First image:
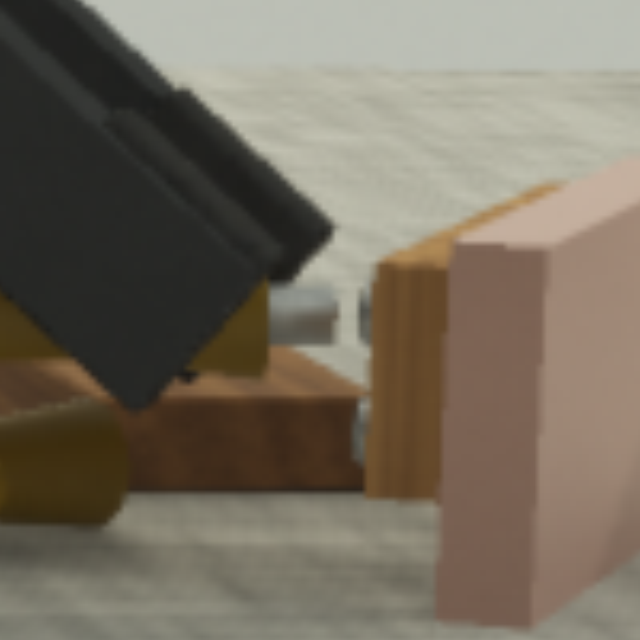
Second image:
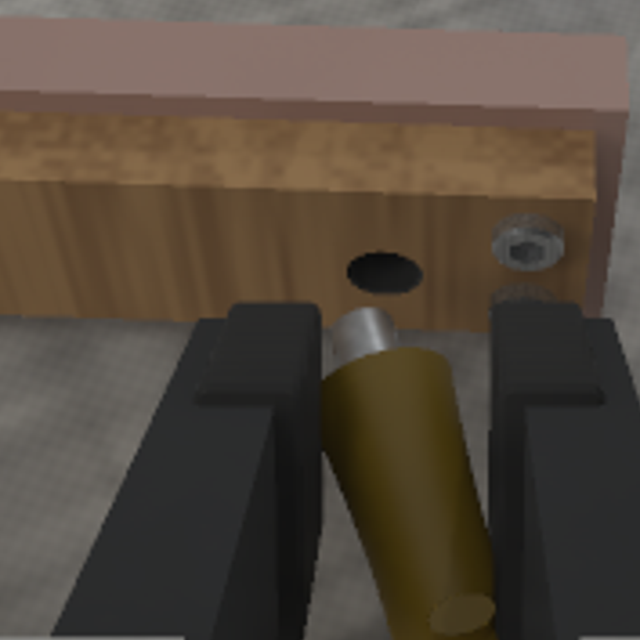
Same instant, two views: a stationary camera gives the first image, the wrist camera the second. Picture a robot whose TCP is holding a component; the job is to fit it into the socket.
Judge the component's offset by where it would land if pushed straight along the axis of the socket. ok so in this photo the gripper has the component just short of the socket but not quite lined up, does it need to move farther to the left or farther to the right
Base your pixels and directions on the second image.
farther to the right
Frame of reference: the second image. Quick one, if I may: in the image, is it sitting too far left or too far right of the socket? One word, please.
left
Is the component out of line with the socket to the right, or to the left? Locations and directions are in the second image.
left
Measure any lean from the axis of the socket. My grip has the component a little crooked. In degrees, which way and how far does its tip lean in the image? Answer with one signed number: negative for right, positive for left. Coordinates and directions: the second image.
19.0°
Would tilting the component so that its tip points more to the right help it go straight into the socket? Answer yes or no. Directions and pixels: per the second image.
yes
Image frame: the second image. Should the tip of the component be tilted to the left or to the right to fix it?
The tip should be tilted to the right.
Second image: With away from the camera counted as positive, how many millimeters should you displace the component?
4 mm
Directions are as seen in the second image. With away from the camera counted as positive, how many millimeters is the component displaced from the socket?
-4 mm
